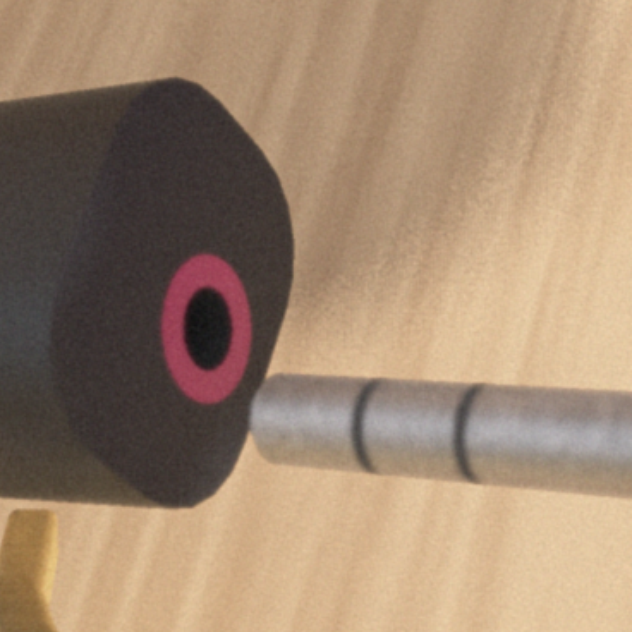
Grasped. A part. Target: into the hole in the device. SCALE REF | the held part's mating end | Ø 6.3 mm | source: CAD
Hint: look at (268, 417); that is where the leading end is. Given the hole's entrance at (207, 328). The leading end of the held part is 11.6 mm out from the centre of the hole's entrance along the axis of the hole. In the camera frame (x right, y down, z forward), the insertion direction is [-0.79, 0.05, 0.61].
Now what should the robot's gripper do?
Swing the part's tail end 2° up in the image and 2° farther from the camera, pivoting on its leading end. Shift the part 0.66 cm up in the image and 0.86 cm farther from the camera. Then guide it straight in.
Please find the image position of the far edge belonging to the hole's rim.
(232, 329)
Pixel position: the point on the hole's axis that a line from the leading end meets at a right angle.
(332, 326)
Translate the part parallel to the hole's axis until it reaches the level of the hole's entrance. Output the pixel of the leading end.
(139, 415)
